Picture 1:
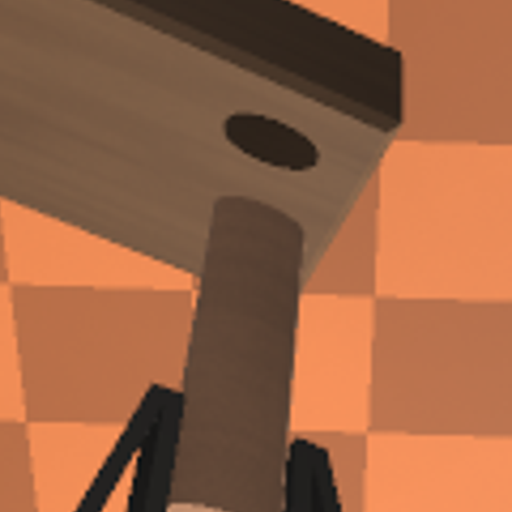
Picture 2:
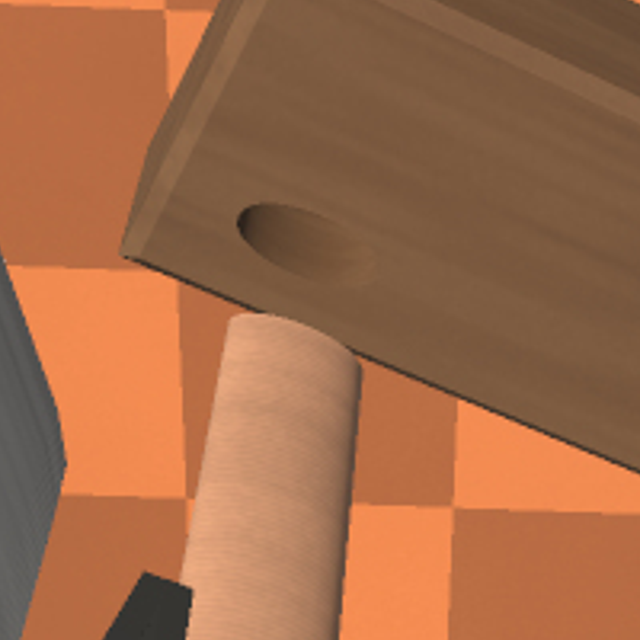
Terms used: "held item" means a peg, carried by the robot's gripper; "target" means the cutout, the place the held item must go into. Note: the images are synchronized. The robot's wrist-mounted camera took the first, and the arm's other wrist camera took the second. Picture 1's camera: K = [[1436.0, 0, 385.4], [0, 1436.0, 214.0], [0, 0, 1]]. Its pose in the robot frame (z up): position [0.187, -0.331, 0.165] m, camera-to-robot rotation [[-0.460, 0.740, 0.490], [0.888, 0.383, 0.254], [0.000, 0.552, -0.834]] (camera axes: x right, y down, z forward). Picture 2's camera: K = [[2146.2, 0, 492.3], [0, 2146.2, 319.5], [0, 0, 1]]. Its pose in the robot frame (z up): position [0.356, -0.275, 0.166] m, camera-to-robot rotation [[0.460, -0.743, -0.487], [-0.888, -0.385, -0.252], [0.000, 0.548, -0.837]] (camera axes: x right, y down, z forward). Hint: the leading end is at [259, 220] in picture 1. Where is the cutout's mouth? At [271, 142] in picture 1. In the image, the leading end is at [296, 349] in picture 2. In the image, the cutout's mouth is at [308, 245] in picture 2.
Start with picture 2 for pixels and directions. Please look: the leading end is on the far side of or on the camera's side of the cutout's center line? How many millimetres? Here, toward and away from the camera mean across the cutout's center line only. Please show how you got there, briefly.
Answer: Picture 2: leading end at [296, 349], cutout at [308, 245]
Picture 1: leading end at [259, 220], cutout at [271, 142]
Let g be the gap along the axis, d the offset away from picture 2's camera, and s the offset to the right in picture 2
s ≈ 0.1 mm
In picture 2 it looks 7.7 mm out along the axis: 0.52 g + 0.85 d = 7.7
In picture 1 it looks 8.6 mm out along the axis: 0.51 g - 0.86 d - 0.01 s = 8.6
Solving: g = 15.8 mm, d = -0.6 mm
Answer: 0.6 mm to the camera's side

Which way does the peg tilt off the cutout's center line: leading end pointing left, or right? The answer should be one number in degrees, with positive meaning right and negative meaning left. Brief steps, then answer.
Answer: Leading end at [296, 349]
30 mm back along its center line: [258, 620]
If it were straight, that would be at [258, 621]
The difference has a component of 0.3 px left
At about 16.28 px/mm, that's 0.3 / 16.28 = 0.0 mm
Its rear end leans asin(0.0 / 30) = 0° that way
Answer: 0

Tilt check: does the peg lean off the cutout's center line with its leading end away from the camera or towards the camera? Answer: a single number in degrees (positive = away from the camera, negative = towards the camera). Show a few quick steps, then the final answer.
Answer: Leading end at [296, 349]
30 mm back along its center line: [258, 620]
If it were straight, that would be at [258, 621]
The difference has a component of 1.1 px towards the camera
At about 12.27 px/mm, that's 1.1 / 12.27 = 0.1 mm
Its rear end leans asin(0.1 / 30) = 0° that way
Answer: 0

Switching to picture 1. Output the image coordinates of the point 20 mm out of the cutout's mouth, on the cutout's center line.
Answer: [258, 238]

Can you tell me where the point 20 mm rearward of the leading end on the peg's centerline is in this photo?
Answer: [245, 334]

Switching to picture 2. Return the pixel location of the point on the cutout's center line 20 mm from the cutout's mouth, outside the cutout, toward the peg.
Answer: [288, 390]

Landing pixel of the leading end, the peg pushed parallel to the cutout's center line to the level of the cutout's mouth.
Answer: [311, 239]

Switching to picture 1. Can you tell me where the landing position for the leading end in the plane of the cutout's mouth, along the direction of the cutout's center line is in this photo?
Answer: [269, 146]

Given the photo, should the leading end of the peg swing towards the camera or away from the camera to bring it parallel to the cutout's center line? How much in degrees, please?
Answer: 0 degrees

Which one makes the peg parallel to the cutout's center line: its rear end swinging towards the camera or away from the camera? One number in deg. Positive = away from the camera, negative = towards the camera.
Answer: 0
